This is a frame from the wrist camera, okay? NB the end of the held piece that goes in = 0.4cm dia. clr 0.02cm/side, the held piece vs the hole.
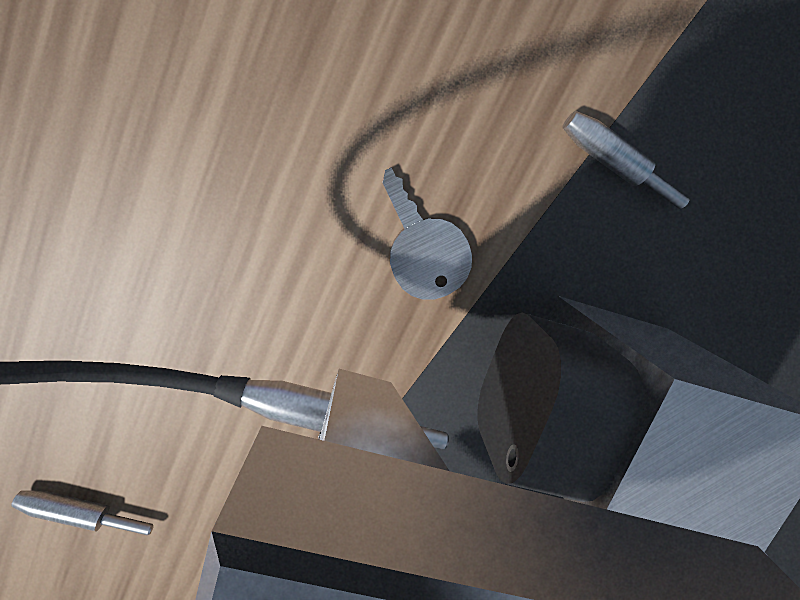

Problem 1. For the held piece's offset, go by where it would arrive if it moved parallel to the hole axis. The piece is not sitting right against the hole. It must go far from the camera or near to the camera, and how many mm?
Far from the camera, by 2 mm.
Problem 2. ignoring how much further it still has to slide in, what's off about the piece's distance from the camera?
it's too close
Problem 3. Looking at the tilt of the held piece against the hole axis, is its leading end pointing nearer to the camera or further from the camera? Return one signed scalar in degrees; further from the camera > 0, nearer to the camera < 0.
0.0
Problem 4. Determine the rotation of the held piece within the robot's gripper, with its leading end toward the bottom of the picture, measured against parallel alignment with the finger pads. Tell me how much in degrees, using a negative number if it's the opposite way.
0.0
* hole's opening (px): (512, 458)
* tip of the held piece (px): (447, 441)
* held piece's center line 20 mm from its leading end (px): (365, 421)
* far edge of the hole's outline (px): (508, 457)
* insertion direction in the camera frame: [0.95, 0.27, 0.13]
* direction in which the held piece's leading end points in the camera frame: [0.95, 0.27, 0.13]
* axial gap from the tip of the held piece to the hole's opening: 18 mm
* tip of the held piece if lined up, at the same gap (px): (444, 441)
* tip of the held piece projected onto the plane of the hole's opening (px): (516, 458)
